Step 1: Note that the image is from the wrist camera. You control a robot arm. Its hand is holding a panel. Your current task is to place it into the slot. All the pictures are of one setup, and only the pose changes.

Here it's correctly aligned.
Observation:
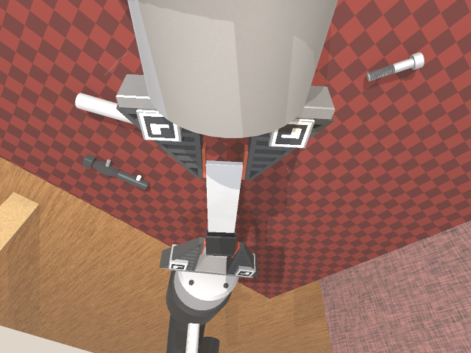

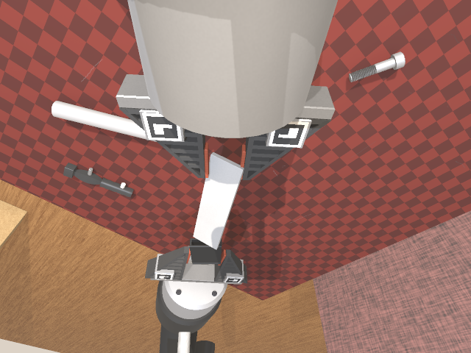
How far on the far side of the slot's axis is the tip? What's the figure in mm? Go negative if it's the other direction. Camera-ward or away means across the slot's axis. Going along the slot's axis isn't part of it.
-2.8

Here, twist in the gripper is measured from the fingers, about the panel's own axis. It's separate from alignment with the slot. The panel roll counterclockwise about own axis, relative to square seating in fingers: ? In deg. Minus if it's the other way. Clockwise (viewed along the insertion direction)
-26

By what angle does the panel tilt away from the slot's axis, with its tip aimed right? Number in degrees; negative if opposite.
-11
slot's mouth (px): (205,242)

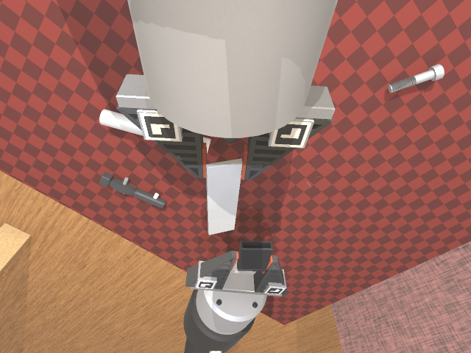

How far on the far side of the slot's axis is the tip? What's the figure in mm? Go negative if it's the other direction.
6.6

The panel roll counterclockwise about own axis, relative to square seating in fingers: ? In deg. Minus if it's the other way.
16

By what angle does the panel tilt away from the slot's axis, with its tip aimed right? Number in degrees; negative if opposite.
-1
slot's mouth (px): (256,245)

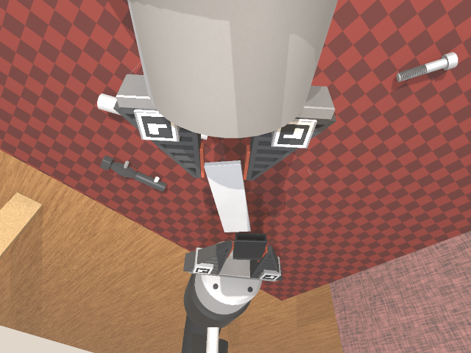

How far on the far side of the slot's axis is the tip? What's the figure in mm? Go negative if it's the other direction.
2.5

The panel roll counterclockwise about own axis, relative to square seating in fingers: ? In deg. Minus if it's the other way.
0

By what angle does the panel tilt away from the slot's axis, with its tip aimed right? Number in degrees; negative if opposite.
10
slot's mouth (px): (251,237)

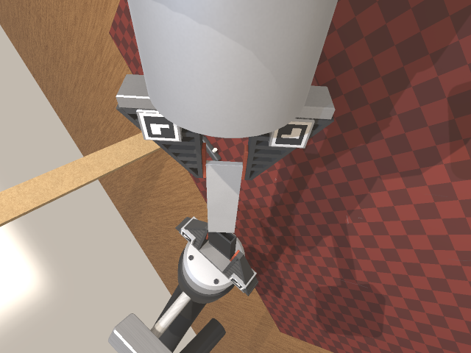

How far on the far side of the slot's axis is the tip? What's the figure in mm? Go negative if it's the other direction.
-0.5

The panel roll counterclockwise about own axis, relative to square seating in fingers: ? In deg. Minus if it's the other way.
0

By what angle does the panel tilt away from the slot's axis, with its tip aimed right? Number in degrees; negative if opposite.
-1
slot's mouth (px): (221,230)

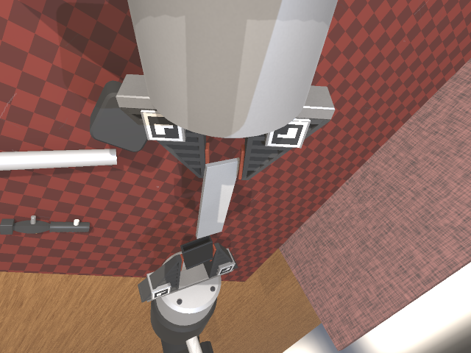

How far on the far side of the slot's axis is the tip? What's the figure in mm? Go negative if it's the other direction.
2.0

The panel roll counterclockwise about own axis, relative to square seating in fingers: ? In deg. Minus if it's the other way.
24

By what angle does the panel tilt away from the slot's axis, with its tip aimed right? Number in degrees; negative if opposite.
-7
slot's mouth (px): (196,243)

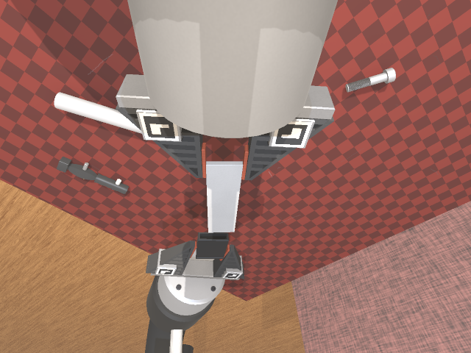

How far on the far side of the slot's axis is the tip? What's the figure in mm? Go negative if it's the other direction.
1.2

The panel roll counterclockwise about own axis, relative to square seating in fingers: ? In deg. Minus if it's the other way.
4

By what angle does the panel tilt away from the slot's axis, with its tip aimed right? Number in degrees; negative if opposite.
5
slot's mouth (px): (213,236)
